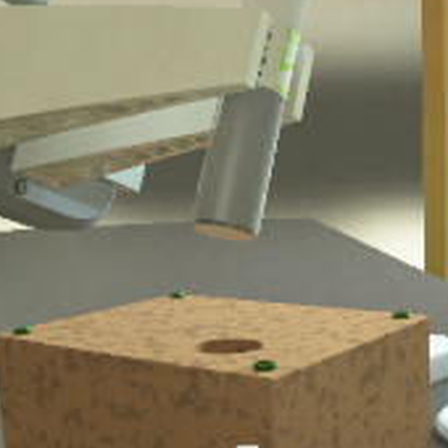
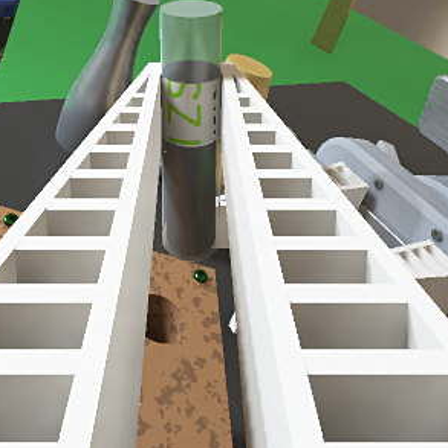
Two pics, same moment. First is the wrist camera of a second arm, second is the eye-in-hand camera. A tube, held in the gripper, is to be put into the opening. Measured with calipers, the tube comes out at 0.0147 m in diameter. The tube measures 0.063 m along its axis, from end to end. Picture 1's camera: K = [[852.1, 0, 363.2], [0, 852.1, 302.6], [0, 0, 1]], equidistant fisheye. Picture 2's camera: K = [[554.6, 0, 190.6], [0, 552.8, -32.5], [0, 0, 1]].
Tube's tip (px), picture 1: (223, 233)
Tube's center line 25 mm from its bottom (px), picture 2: (191, 155)
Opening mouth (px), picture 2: (158, 317)
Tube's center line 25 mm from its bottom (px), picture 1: (246, 123)
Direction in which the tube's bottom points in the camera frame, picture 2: [0.00, 0.98, 0.21]
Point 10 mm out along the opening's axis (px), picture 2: (171, 287)

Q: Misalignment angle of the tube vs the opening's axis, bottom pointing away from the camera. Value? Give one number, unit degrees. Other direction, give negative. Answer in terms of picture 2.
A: 6
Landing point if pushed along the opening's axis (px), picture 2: (158, 318)
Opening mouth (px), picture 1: (228, 346)
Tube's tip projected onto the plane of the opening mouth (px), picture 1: (227, 346)
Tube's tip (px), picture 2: (191, 243)

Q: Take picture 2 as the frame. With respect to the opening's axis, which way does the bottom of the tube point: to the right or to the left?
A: Right
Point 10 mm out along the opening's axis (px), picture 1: (226, 300)
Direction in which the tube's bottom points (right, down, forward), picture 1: [-0.17, 0.98, -0.14]
